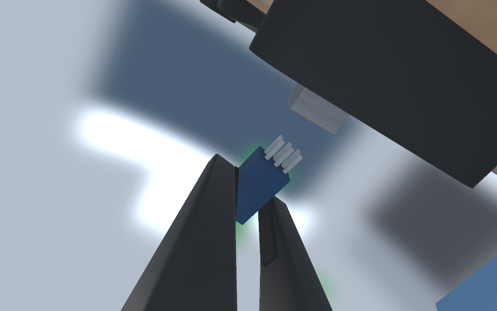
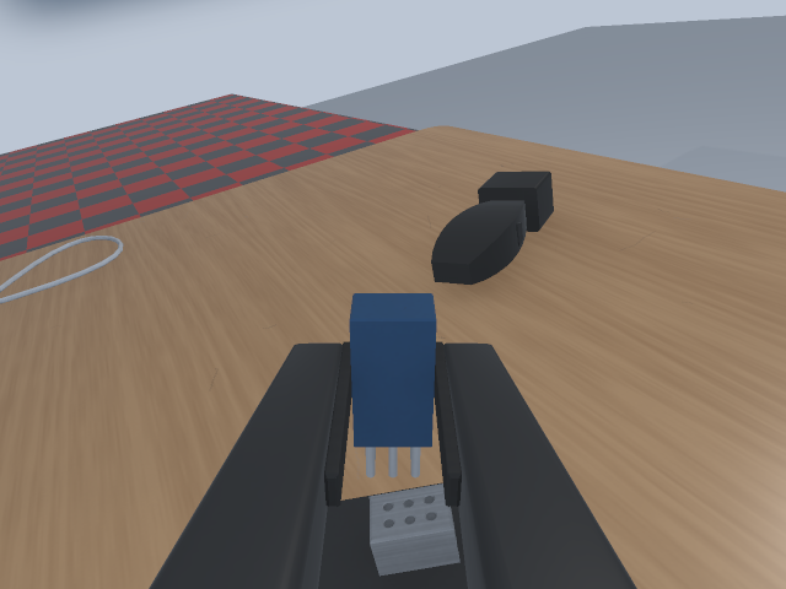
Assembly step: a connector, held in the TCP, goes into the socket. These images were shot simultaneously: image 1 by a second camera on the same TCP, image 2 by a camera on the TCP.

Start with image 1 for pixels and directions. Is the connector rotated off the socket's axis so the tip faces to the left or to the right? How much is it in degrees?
11° right
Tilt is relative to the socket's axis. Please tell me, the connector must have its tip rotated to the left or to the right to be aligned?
To the left.
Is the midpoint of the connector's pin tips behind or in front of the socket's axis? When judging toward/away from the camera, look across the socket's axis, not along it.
Behind
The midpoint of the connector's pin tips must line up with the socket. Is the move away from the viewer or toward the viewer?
Toward
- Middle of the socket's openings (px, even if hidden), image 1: (309, 117)
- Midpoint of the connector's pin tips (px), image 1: (292, 145)
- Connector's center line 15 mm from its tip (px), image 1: (257, 179)
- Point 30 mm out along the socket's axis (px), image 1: (253, 197)
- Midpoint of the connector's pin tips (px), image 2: (392, 466)
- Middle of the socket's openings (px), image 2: (409, 510)
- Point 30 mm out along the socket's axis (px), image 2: (372, 362)
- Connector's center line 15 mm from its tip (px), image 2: (392, 389)
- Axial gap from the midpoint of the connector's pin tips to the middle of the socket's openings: 9.5 mm
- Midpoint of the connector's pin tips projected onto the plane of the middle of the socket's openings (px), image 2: (403, 508)
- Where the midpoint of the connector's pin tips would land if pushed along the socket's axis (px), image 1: (311, 118)
